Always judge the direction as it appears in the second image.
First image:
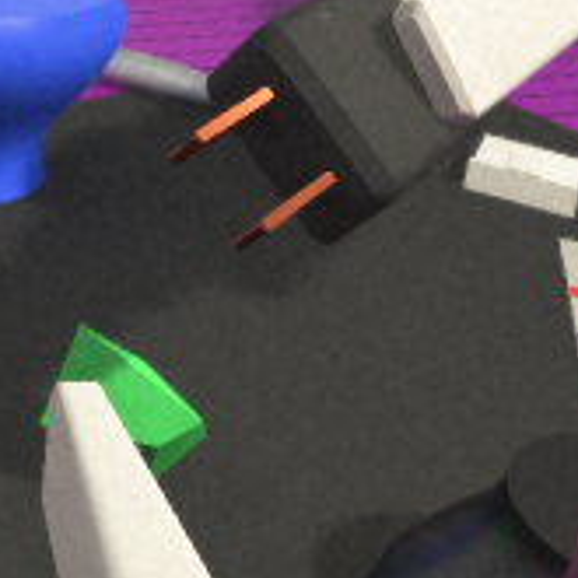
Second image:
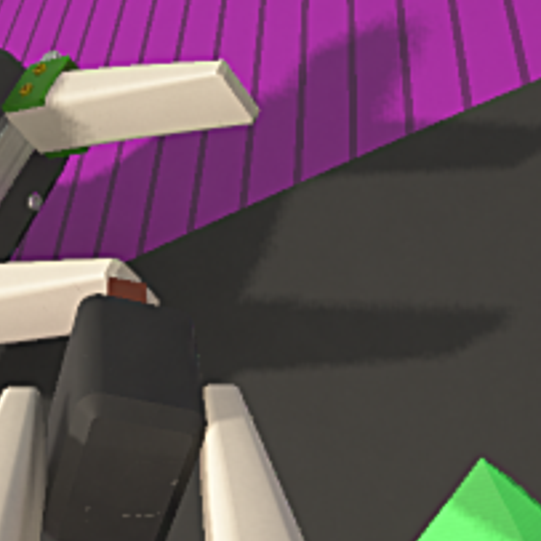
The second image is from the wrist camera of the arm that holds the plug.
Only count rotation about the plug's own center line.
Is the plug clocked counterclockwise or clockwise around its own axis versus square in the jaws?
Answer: Clockwise
